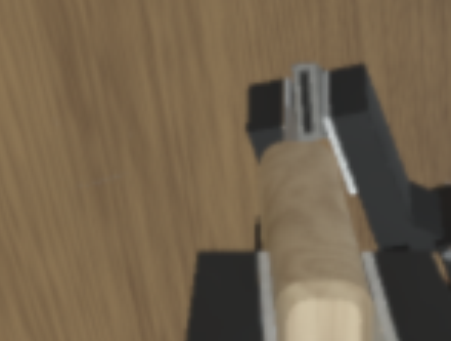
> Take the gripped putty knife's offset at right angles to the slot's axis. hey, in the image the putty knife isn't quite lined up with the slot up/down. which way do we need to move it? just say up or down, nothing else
up
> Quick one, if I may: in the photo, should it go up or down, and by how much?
Up, 5 mm
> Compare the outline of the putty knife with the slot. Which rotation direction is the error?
Clockwise
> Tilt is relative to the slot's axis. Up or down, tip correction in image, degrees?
Down 20°
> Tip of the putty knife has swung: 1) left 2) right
1
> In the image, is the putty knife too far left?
Yes
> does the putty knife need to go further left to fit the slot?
no
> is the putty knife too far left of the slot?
yes
